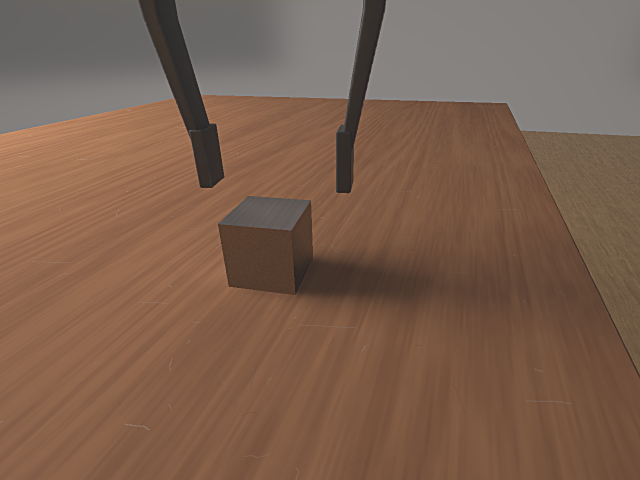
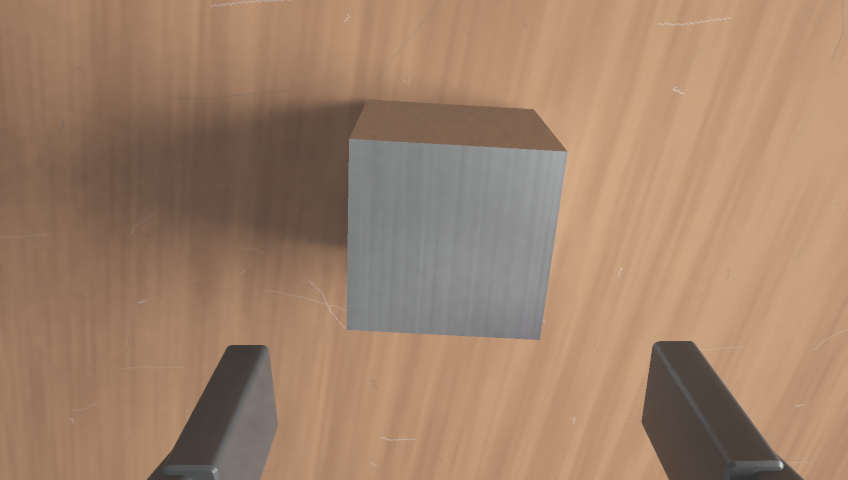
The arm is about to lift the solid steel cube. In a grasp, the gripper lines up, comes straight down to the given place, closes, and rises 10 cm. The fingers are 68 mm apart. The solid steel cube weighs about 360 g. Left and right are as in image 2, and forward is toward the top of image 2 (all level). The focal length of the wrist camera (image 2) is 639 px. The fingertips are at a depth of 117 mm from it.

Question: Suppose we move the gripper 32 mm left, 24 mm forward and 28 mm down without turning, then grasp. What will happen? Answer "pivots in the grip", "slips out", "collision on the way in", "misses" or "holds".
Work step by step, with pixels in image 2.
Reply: Open fingertips: [141, 210] and [465, 206]
Their height above the table: 12 mm
Way in: a finger hits the solid steel cube at [478, 294].
Answer: collision on the way in

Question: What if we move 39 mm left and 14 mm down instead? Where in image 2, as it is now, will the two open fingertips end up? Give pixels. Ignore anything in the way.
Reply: [99, 345] and [432, 342]
